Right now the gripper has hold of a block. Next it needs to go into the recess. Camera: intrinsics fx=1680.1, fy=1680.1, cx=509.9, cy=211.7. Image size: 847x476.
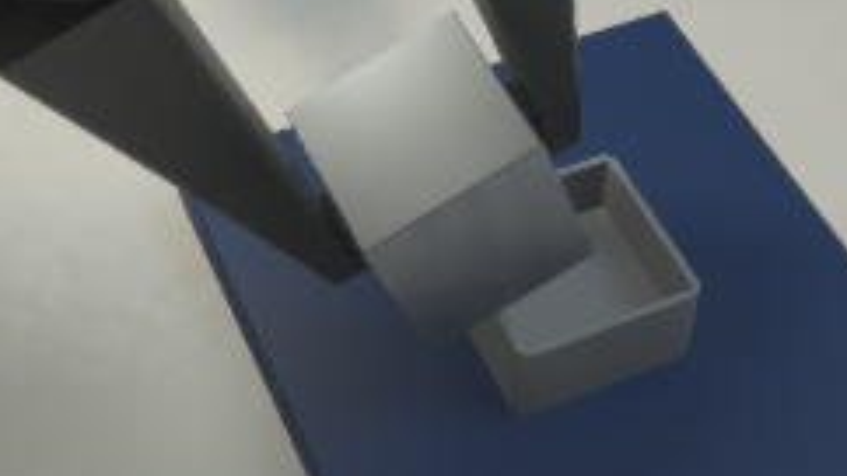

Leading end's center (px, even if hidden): [473, 235]
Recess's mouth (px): [568, 250]
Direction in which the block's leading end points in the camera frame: [0.26, 0.48, 0.84]
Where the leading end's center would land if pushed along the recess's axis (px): [472, 261]

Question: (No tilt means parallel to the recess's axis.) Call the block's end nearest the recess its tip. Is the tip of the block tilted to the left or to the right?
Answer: The tip is tilted to the right.

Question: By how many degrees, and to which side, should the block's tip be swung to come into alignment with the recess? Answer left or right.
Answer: 16.7 degrees, left

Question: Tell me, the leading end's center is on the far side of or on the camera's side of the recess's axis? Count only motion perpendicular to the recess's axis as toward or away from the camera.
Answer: Camera's side

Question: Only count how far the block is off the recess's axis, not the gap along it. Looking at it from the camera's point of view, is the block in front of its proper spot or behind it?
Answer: front

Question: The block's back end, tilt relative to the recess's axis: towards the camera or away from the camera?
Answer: Towards

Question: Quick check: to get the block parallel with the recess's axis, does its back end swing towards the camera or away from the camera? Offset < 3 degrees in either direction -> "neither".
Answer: Away
